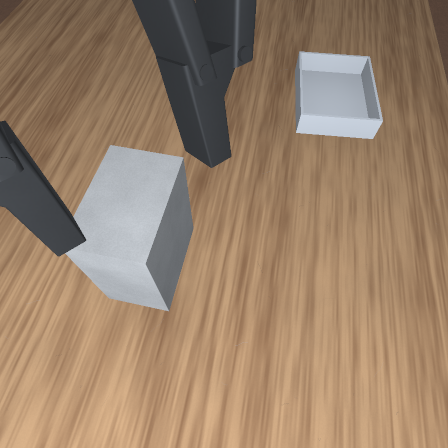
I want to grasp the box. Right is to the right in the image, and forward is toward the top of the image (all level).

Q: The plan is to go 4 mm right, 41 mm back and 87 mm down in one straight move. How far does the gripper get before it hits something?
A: All the way
